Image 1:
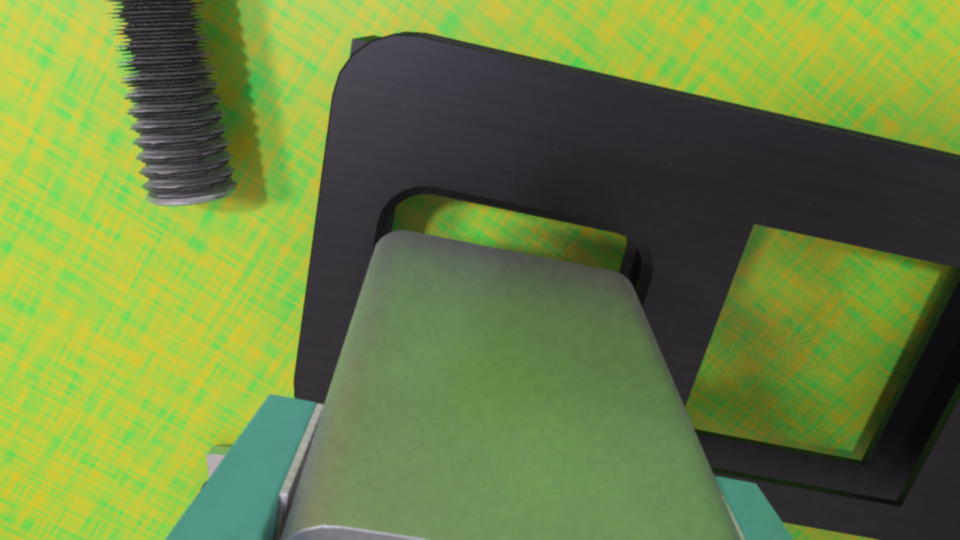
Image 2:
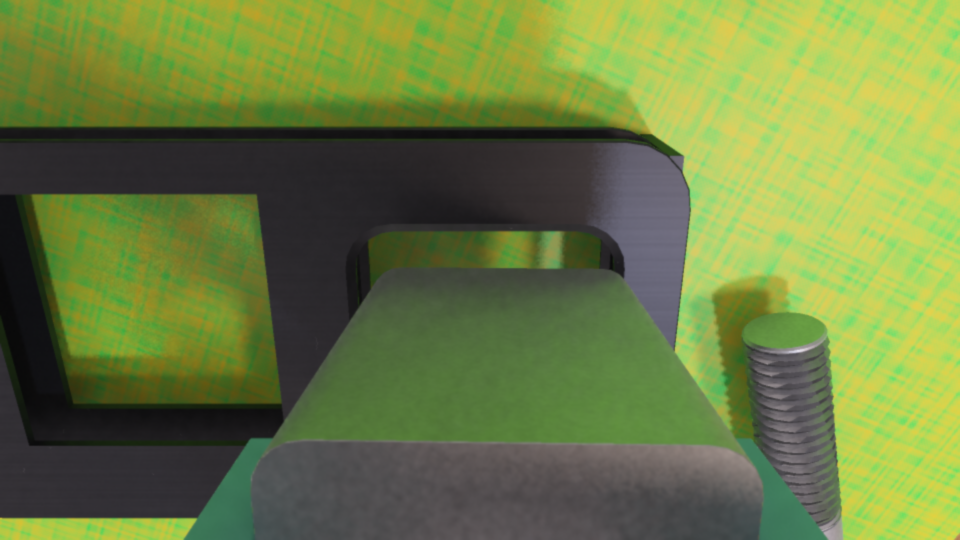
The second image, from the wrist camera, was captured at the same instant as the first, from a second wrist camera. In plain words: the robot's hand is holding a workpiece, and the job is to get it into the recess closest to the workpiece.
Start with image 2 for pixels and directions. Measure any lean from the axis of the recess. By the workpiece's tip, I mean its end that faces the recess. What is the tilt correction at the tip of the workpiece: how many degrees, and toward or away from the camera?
6° toward the camera

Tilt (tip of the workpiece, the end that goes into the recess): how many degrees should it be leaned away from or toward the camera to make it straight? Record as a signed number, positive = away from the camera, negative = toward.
-6°

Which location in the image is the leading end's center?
[500, 362]

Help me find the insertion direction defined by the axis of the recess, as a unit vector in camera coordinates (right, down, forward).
[0.00, -0.35, 0.94]

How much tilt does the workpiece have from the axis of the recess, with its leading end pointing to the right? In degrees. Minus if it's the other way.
1

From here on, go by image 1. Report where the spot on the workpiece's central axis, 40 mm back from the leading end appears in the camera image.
[493, 488]

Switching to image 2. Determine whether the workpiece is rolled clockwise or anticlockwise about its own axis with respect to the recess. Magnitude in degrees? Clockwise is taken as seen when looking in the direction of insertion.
0°

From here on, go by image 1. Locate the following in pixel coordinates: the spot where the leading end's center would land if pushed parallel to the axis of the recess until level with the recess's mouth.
[488, 307]

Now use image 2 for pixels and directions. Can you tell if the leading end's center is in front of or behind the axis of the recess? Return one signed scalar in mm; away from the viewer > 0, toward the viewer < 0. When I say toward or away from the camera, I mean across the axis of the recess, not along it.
0.3

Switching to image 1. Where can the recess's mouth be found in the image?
[501, 311]

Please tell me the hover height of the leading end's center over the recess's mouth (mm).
14.7 mm

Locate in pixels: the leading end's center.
[489, 338]

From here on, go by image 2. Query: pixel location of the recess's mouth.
[485, 329]

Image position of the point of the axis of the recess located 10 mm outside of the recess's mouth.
[485, 350]

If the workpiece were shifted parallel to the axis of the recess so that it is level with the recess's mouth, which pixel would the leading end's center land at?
[498, 330]

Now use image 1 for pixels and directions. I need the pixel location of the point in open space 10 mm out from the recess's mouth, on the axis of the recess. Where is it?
[503, 331]
